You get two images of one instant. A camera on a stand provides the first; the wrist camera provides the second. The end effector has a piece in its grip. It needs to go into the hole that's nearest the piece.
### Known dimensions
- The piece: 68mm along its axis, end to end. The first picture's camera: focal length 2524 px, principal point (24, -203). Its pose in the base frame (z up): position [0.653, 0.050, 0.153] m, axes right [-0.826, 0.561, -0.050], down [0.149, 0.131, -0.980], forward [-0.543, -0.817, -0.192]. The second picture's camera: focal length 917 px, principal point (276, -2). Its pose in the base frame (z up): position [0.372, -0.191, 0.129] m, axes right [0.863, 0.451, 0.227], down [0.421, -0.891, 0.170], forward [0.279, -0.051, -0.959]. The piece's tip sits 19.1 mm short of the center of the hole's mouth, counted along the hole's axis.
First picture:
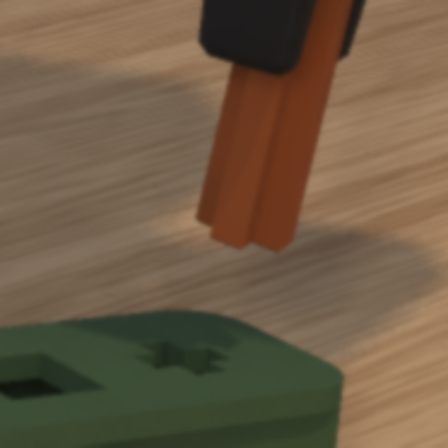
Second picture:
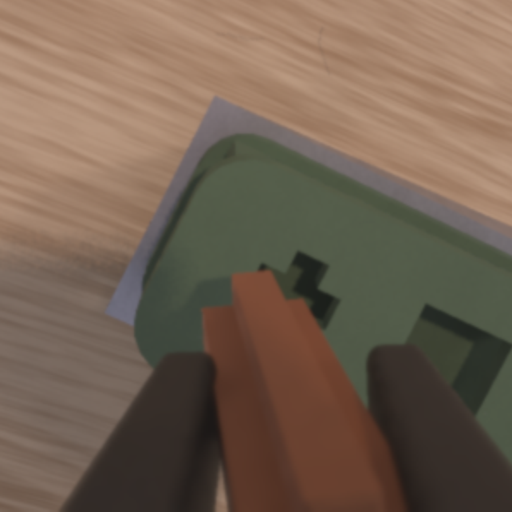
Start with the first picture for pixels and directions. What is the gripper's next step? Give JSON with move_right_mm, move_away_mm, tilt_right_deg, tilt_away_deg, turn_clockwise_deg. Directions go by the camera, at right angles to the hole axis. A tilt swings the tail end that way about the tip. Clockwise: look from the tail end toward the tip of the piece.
{"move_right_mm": -7.1, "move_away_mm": -4.9, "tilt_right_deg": -7, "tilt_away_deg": 7, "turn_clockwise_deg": 29}
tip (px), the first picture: (243, 233)
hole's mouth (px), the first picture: (182, 357)
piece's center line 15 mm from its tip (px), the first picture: (265, 143)
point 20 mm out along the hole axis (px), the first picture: (196, 230)
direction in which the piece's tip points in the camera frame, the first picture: [-0.20, 0.96, 0.21]
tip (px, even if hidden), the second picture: (253, 322)
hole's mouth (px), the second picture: (293, 296)
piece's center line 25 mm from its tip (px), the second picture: (275, 384)
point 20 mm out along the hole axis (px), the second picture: (305, 355)
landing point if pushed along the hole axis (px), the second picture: (248, 270)
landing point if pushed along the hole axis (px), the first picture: (229, 354)
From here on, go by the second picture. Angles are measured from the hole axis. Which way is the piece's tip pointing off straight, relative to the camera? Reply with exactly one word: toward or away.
away
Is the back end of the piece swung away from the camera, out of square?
No
